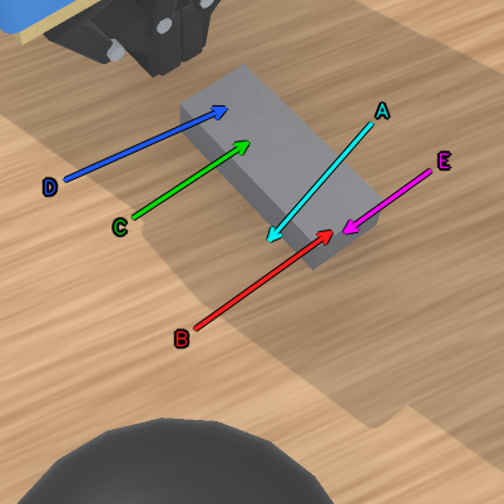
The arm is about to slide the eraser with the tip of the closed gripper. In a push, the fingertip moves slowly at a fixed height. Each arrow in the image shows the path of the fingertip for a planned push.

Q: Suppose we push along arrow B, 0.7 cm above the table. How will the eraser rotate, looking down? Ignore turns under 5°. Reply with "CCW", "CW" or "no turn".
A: CCW
